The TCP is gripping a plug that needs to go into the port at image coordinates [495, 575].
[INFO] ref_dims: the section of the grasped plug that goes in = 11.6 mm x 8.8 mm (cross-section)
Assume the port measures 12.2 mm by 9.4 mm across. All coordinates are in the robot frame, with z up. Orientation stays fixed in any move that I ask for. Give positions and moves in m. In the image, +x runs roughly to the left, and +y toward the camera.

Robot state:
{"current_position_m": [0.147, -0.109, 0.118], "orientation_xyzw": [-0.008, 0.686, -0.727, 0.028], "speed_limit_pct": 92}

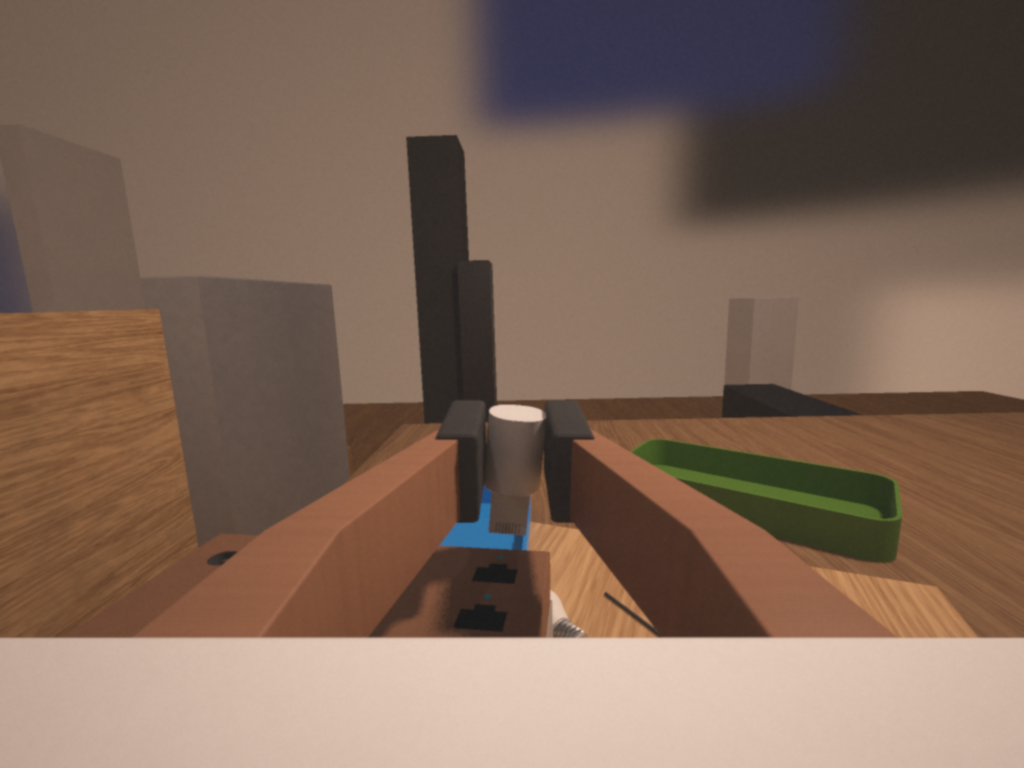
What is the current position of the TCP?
[0.147, -0.109, 0.118]

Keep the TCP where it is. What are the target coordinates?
[0.147, -0.109, 0.118]
